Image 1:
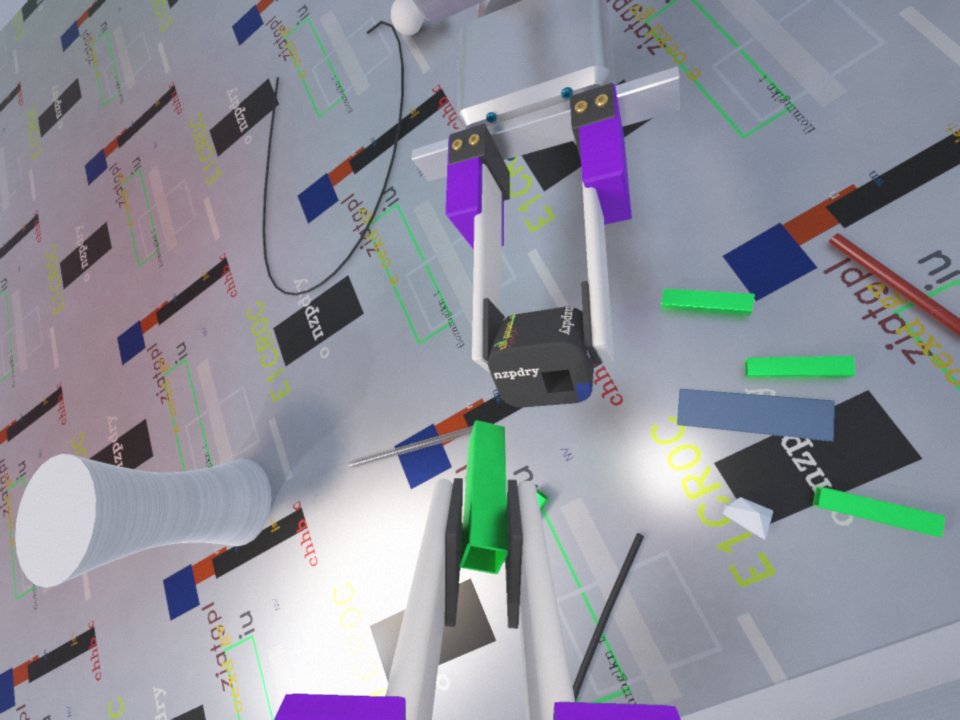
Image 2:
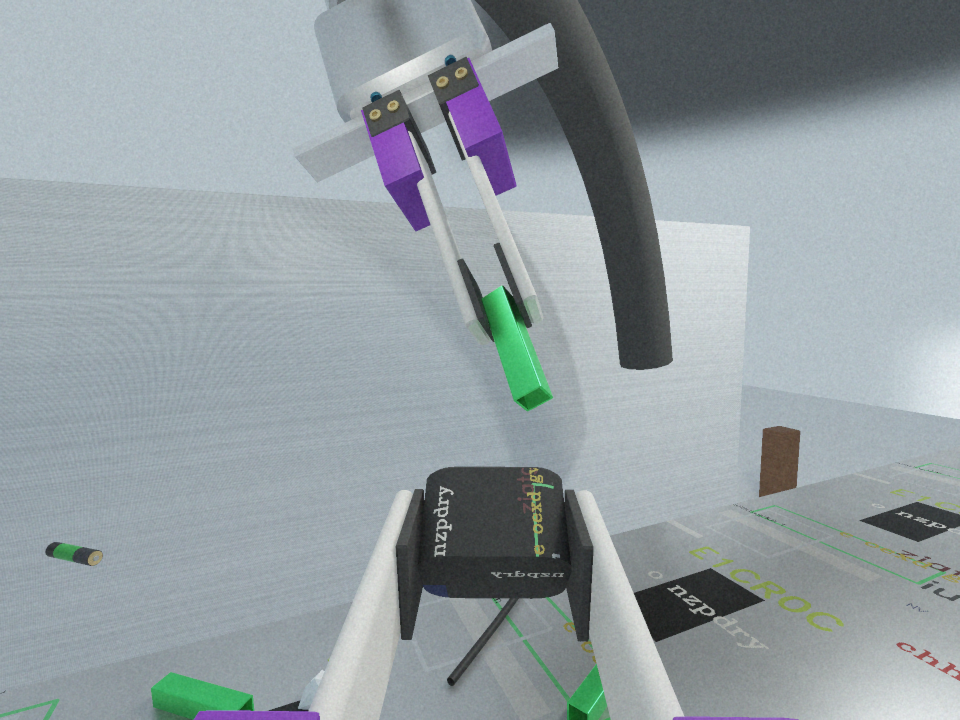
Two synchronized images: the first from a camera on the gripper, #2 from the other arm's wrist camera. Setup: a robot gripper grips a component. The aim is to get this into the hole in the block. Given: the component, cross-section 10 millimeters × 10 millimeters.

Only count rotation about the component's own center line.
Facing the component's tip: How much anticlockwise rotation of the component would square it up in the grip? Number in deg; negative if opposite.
-13

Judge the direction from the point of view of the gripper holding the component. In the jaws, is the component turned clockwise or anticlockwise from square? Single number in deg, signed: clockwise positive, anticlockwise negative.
13

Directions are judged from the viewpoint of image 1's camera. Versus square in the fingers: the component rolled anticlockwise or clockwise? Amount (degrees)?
13° clockwise

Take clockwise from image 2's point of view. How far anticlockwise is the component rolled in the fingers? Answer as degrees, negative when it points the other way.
13
